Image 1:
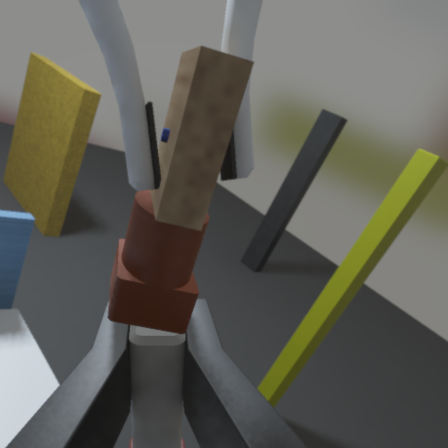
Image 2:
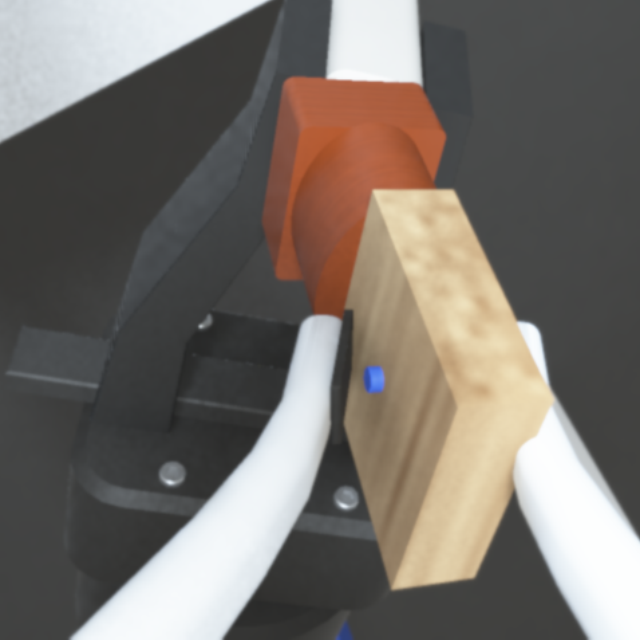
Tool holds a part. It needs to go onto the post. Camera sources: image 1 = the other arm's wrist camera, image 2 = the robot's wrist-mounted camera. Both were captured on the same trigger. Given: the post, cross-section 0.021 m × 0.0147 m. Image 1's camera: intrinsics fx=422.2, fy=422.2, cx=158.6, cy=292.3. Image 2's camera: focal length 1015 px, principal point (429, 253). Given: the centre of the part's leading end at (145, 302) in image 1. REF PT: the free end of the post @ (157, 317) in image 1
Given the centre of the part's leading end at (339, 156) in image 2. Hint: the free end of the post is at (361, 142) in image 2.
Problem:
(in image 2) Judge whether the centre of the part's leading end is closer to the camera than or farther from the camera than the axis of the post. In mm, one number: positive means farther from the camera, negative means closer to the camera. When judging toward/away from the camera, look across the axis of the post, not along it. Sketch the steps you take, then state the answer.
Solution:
Image 2: leading end at (339, 156), post at (361, 142)
Image 1: leading end at (145, 302), post at (157, 317)
Let g be the gap along the axis, d the offset away from image 2's camera, and s the offset to the right in image 2
s ≈ -3.1 mm
In image 2 it looks 2.0 mm out along the axis: 0.58 g + 0.82 d + 0.01 s = 2.0
In image 1 it looks 3.9 mm out along the axis: 0.85 g - 0.52 d + 0.11 s = 3.9
Solving: g = 4.5 mm, d = -0.7 mm
Answer: -0.7
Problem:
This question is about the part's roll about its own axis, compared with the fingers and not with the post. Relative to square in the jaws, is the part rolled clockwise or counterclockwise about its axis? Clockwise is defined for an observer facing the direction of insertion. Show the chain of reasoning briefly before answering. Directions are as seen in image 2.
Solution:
Across its leading end, its midline runs from (271, 155) to (404, 157)
Square in the fingers, that would run from (271, 166) to (405, 146)
So it's rolled about 12° clockwise
Answer: Clockwise
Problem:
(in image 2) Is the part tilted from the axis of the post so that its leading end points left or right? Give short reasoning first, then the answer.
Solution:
Leading end at (339, 156)
50 mm back along its center line: (440, 429)
If it were straight, that would be at (326, 433)
The difference has a component of 114.1 px right
At about 9.3 px/mm, that's 114.1 / 9.3 = 12.3 mm
Its rear end leans asin(12.3 / 50) = 14° that way, so its leading end points left
Answer: Left
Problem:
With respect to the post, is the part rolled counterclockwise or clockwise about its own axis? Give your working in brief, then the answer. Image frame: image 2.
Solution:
Across its leading end, its midline runs from (271, 155) to (404, 157)
Matched to the post, that would run from (272, 151) to (403, 160)
So it's rolled about 3° counterclockwise
Answer: Counterclockwise
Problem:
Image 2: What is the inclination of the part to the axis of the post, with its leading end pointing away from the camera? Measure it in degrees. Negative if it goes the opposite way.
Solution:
-1
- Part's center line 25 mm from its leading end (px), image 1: (169, 214)
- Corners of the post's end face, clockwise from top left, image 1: (138, 301), (176, 301), (179, 335), (135, 335)
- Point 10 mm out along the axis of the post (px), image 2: (360, 184)
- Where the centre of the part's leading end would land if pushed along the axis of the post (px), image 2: (340, 137)
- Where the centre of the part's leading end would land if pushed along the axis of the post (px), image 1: (145, 317)
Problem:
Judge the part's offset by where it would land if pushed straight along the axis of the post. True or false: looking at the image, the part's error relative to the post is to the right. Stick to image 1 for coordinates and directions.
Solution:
False
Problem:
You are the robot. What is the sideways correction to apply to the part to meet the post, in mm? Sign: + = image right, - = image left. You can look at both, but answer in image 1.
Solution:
+3.2 mm
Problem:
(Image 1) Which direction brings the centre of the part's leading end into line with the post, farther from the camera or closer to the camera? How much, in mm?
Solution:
0.1 mm closer
